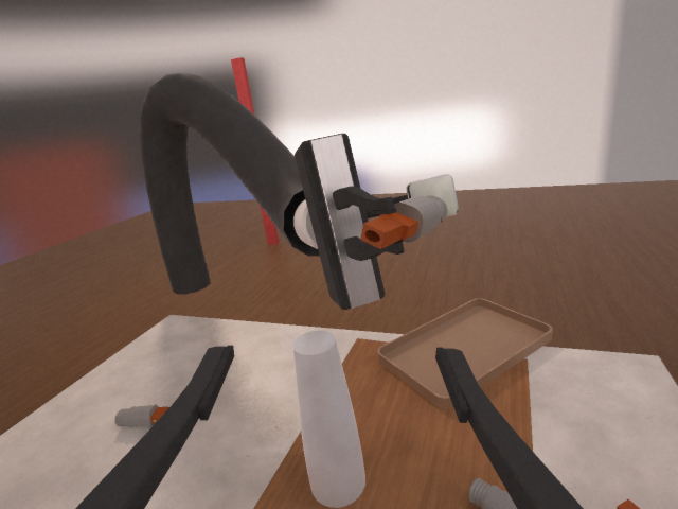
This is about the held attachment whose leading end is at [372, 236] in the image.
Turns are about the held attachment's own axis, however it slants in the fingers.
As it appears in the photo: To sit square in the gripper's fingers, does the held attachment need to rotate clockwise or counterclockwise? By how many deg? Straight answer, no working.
counterclockwise, 30°
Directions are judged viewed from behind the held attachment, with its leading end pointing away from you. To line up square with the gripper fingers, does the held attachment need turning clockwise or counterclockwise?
clockwise
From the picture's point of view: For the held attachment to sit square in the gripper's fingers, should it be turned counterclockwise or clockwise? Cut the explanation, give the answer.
counterclockwise
